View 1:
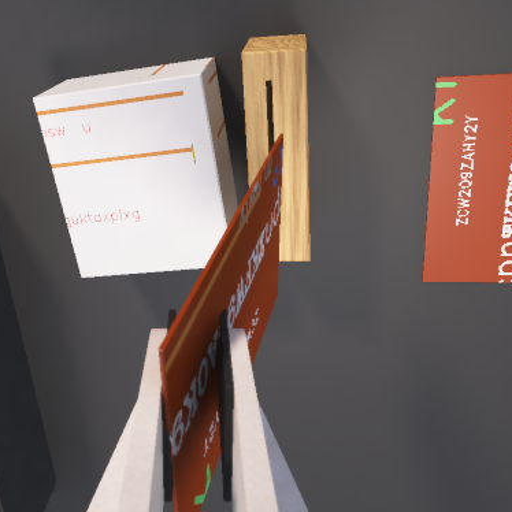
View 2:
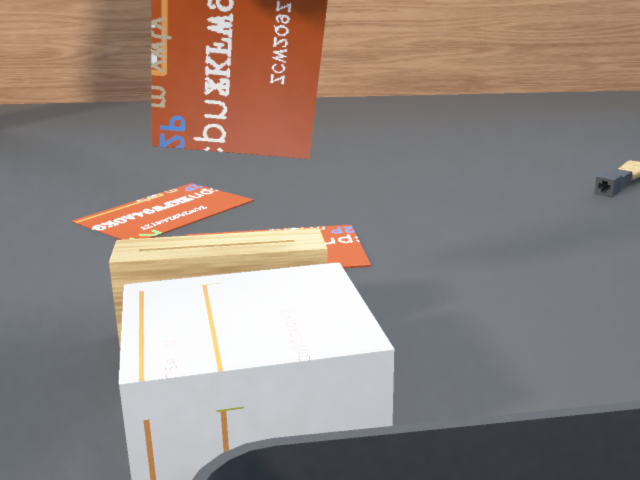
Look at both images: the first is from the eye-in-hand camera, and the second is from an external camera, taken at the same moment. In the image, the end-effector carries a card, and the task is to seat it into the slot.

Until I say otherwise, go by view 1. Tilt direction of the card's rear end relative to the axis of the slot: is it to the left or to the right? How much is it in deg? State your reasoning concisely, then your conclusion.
Tip at [279, 219]
50 mm back along its center line: [230, 331]
If it were straight, that would be at [272, 315]
The difference has a component of 40.7 px to the left
At about 4.64 px/mm, that's 40.7 / 4.64 = 8.8 mm
Its rear end leans asin(8.8 / 50) = 10° that way, so its tip points to the right
Answer: 10° left

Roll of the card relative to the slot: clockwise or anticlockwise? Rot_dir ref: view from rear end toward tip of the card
Clockwise

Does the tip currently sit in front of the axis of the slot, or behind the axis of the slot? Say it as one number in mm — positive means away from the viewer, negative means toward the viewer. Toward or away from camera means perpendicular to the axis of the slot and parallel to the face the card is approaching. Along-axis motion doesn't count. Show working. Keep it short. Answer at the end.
View 1: tip at [279, 219], slot at [271, 161]
View 2: tip at [231, 152], slot at [217, 245]
Let g be the gap along the axis, d the offset away from view 1's camera, and s the offset to the right in view 1
s ≈ 3.8 mm
In view 1 it looks 16.4 mm out along the axis: 0.32 g + 0.95 d - 0.03 s = 16.4
In view 2 it looks 31.7 mm out along the axis: 0.93 g - 0.05 d + 0.36 s = 31.7
Solving: g = 33.0 mm, d = 6.3 mm
Answer: 6.3

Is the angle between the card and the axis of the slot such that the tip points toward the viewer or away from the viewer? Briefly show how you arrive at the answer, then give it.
Tip at [279, 219]
50 mm back along its center line: [230, 331]
If it were straight, that would be at [272, 315]
The difference has a component of 24.4 px away from the viewer
At about 3.9 px/mm, that's 24.4 / 3.9 = 6.3 mm
Its rear end leans asin(6.3 / 50) = 7° that way, so its tip points toward the viewer
Answer: Toward

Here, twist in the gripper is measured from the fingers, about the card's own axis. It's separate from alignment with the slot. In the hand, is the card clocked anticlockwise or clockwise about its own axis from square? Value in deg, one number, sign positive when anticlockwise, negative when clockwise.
2

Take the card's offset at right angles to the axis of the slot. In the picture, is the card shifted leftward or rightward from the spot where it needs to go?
It's shifted rightward.
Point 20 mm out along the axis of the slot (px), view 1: [269, 182]
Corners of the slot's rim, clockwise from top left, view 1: [265, 81], [271, 81], [277, 234], [271, 234]
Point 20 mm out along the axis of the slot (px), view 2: [213, 191]
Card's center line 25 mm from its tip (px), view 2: [235, 83]
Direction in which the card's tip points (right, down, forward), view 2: [-0.11, 0.85, 0.52]
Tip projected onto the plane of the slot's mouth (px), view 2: [236, 241]
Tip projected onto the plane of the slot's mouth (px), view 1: [281, 180]

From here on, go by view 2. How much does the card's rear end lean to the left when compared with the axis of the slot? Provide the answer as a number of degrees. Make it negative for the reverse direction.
-6
